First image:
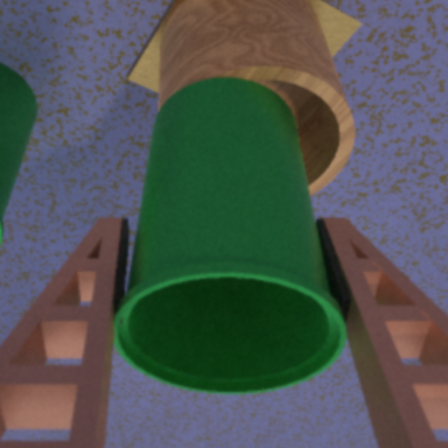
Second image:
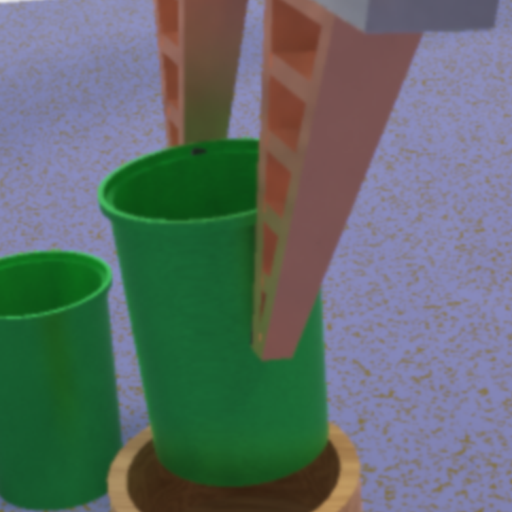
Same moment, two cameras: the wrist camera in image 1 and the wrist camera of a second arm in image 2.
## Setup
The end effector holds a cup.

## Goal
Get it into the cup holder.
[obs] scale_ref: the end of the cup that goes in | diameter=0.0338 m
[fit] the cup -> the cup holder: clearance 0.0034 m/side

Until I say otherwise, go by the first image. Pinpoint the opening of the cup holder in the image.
(255, 147)

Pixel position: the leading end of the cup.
(223, 135)

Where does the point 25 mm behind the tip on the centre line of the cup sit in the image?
(225, 215)

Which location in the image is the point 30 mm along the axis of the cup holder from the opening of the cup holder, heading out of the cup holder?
(270, 245)

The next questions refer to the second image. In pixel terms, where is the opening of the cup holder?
(232, 470)

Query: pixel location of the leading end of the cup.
(241, 437)

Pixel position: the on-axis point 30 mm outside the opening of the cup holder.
(216, 334)

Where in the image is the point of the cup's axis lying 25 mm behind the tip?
(227, 323)

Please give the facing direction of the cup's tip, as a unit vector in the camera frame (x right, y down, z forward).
[0.15, 0.87, 0.46]

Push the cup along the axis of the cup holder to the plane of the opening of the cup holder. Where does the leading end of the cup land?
(241, 441)

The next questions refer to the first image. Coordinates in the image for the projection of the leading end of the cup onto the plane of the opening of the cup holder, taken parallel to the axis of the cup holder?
(223, 132)

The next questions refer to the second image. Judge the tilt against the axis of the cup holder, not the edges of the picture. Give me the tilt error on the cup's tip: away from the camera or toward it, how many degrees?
Toward the camera, 3°

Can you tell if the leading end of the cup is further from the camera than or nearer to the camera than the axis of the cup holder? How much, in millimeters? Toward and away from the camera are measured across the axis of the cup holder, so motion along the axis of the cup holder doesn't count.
9 mm further

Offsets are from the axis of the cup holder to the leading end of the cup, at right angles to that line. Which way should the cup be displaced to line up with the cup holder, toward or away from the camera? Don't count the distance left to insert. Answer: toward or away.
toward

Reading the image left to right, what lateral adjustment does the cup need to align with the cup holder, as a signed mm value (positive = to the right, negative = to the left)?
-2 mm

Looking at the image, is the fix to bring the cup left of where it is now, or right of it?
The fix is to bring it left.
